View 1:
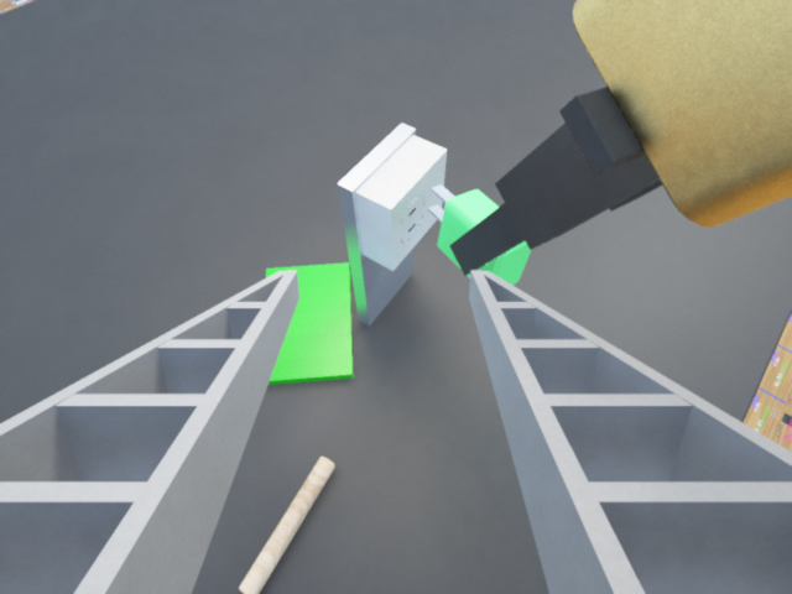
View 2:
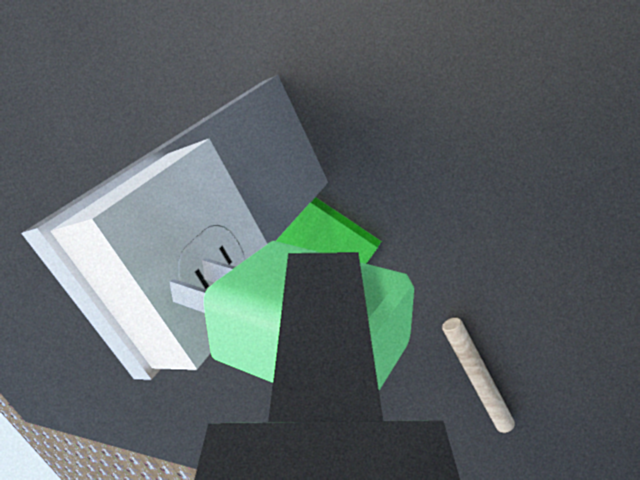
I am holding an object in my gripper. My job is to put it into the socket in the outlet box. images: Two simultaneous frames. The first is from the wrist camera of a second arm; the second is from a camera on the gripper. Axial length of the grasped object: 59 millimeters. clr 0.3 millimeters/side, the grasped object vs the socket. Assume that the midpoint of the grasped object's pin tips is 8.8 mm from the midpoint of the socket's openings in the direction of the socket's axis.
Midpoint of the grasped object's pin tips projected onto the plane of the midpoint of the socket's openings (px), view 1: [419, 190]
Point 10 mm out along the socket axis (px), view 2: [236, 263]
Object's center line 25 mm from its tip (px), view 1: [464, 225]

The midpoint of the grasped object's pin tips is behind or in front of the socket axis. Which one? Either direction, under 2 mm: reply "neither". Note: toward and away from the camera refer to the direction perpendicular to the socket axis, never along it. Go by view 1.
In front
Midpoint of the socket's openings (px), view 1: [412, 220]

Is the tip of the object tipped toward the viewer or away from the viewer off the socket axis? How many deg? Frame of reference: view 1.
Away, 16°

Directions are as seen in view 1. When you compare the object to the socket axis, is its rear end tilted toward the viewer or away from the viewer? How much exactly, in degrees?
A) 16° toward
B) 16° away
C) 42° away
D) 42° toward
A

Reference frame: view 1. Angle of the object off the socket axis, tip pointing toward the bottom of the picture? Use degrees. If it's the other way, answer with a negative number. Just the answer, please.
-14

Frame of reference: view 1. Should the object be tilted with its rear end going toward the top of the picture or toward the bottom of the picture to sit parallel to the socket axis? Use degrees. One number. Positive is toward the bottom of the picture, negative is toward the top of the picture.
-14
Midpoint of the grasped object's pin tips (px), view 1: [434, 197]
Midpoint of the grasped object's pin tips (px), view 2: [188, 278]
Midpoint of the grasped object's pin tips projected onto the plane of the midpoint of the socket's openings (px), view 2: [168, 281]

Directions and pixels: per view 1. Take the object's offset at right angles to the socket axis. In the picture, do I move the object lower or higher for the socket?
Move it lower in the picture.

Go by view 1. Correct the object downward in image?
Yes
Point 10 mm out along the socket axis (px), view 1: [427, 227]

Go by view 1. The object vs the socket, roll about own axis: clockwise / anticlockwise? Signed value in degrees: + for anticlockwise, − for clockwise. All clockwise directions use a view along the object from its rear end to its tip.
-10

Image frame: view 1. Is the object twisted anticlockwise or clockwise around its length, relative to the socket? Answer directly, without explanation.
Clockwise
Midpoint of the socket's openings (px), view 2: [214, 266]
